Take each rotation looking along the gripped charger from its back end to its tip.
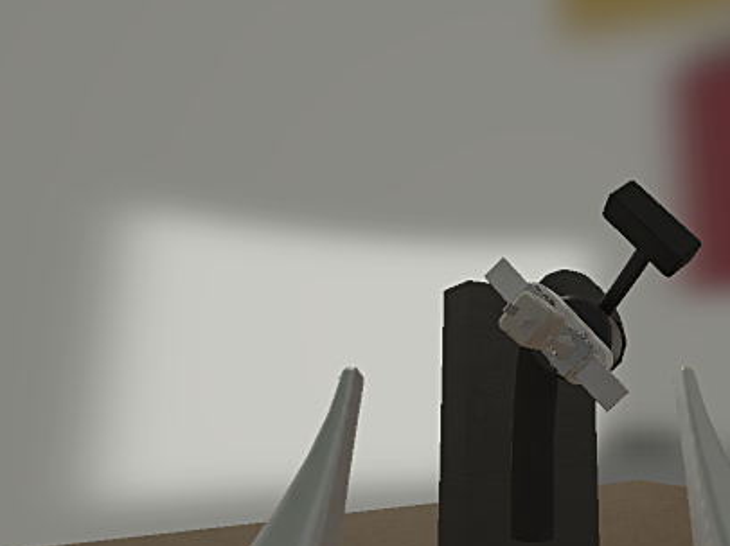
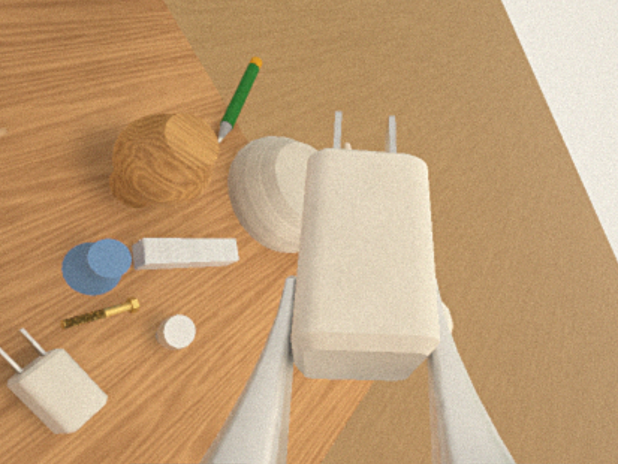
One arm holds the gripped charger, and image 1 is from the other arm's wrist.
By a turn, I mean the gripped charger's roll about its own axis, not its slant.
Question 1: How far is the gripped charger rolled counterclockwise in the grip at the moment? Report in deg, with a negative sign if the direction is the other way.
-7.0
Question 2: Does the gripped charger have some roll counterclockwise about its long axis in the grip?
no
